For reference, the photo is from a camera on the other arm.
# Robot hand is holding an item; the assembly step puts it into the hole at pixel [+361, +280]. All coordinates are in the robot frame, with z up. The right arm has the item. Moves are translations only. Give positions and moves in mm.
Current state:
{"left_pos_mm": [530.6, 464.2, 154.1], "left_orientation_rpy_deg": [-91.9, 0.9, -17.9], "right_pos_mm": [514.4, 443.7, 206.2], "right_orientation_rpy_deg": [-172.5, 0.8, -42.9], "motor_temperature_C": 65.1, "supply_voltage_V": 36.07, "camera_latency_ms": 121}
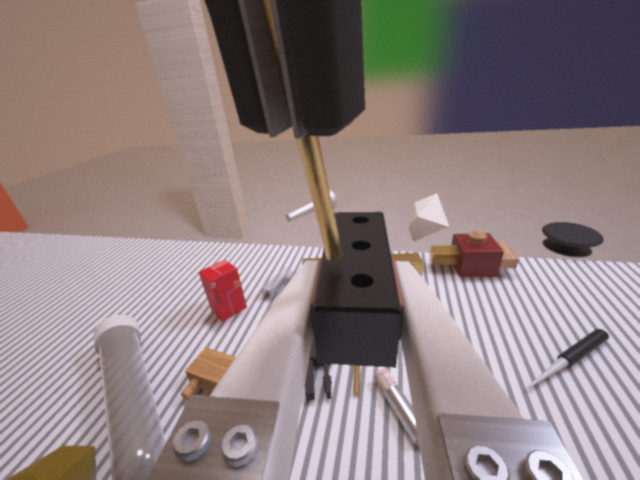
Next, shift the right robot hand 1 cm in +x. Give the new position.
[524.4, 443.7, 206.2]
